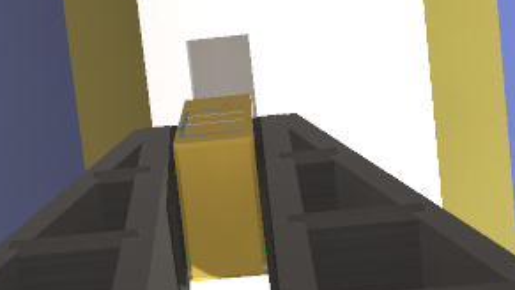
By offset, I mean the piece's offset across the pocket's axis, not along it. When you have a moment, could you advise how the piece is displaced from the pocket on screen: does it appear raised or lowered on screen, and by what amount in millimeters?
Lowered, 3.6 mm

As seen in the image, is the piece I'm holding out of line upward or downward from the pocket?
downward

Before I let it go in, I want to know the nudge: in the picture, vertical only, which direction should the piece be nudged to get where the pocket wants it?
Up

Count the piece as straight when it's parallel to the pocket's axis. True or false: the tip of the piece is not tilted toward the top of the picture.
True

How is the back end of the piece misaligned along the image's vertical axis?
Tilted up

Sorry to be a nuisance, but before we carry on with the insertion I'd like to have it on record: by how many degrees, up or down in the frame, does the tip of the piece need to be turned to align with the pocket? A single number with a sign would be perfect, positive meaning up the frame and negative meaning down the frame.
+2.4°
